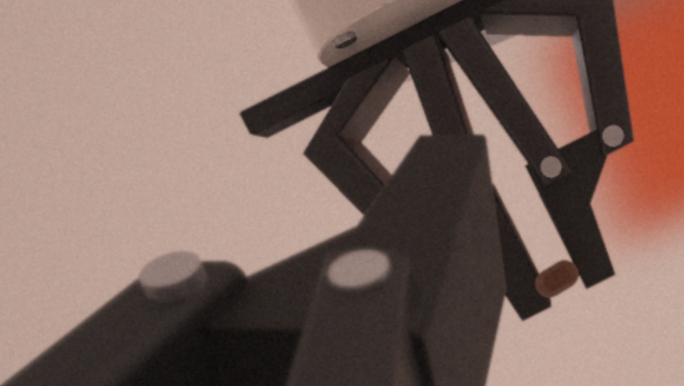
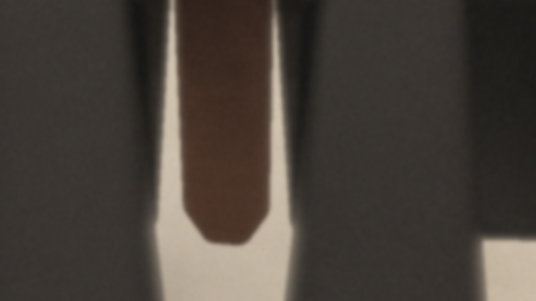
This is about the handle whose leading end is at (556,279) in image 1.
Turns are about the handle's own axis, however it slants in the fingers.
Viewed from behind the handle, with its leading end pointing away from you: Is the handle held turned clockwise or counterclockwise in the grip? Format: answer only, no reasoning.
clockwise
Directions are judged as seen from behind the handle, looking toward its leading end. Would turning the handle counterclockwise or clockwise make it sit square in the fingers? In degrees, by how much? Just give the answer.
5° counterclockwise
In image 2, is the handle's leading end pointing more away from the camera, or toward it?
away
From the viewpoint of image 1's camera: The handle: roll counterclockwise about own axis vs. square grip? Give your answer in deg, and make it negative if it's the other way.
+5
